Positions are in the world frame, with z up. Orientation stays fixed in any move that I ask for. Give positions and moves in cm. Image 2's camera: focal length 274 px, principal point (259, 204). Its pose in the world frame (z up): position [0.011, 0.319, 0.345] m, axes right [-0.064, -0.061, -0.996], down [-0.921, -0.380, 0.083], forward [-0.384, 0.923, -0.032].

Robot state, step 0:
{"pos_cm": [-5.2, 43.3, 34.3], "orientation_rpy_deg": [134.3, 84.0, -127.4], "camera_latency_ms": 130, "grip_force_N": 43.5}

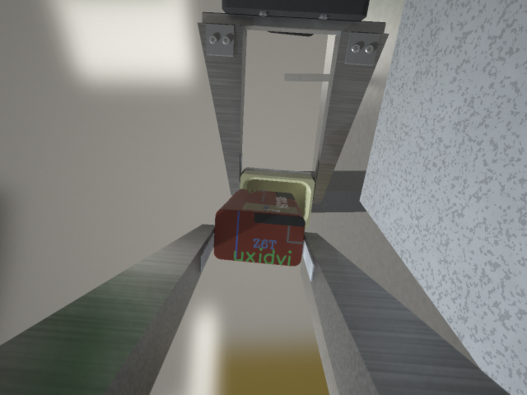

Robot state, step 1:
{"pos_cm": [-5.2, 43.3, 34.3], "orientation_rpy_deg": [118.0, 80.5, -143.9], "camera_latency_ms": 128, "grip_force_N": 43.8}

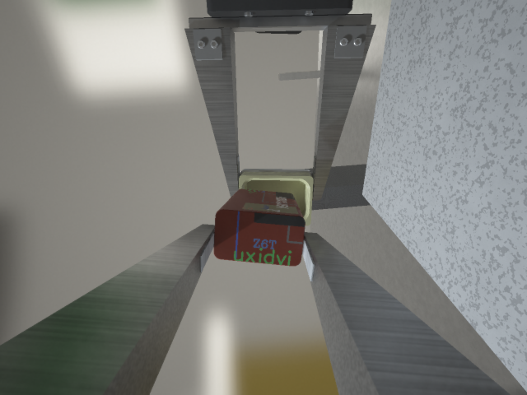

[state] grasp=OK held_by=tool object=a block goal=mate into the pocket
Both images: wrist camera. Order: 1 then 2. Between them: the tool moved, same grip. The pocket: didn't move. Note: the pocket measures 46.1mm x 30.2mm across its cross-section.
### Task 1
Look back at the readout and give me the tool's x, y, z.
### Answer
[-5.2, 43.3, 34.3]
